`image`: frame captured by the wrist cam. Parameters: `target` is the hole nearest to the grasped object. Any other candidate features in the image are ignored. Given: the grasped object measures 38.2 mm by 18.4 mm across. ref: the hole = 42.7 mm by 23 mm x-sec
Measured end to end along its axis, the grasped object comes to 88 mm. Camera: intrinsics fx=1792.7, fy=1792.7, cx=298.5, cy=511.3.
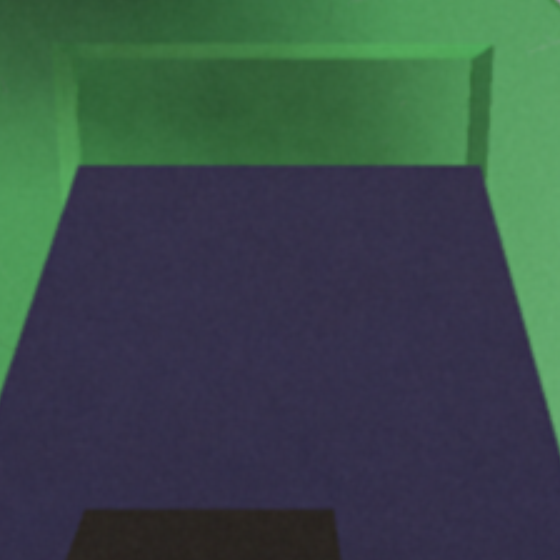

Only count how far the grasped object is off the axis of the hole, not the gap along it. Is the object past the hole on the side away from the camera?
Yes
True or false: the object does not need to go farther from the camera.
True
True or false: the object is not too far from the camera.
False
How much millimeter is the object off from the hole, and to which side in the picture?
1.0 mm to the right
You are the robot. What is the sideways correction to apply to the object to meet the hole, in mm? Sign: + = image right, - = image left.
-1.0 mm
